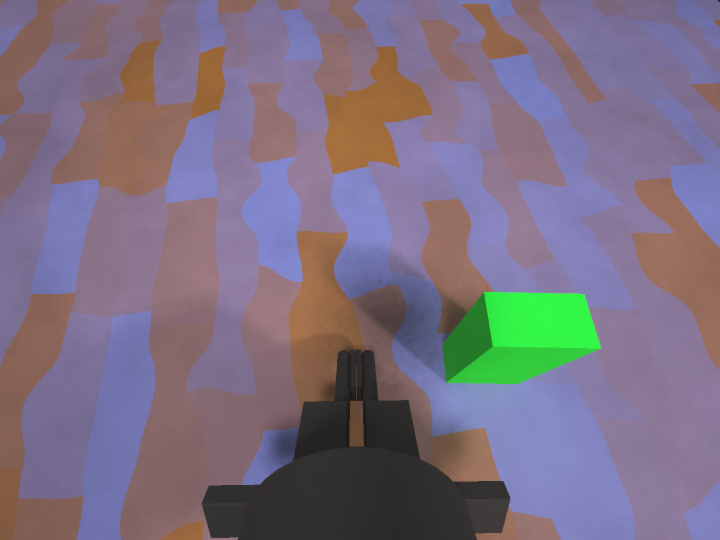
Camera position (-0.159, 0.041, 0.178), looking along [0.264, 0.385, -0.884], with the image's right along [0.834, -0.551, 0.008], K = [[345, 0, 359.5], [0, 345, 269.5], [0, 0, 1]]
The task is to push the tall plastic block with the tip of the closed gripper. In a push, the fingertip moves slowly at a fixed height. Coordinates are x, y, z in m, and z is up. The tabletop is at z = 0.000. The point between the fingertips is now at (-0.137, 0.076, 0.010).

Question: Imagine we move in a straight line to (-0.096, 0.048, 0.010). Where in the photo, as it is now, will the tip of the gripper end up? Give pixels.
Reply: (457, 357)

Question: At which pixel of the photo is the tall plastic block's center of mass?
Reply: (503, 345)

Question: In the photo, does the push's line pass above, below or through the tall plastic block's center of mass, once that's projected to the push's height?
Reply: Through it

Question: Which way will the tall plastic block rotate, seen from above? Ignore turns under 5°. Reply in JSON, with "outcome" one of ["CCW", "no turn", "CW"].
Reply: {"outcome": "no turn"}
